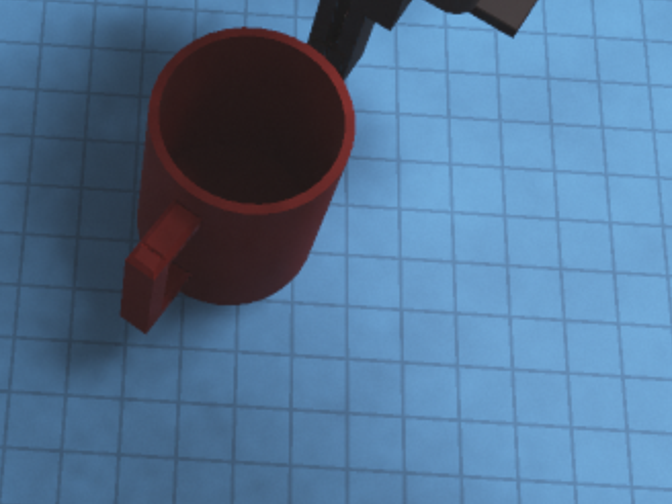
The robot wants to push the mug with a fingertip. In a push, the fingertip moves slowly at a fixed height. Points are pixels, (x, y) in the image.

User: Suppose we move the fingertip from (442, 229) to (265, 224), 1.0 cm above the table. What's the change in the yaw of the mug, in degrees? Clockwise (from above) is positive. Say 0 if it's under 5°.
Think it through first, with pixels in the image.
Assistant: In the image, it goes mostly left.
The center of mass is at (226, 192). Projected to the push's height, it's at (218, 223).
The push's line passes through the center of mass.
Pushing left, through the center of mass, slides it with almost no turn.
Answer: 0
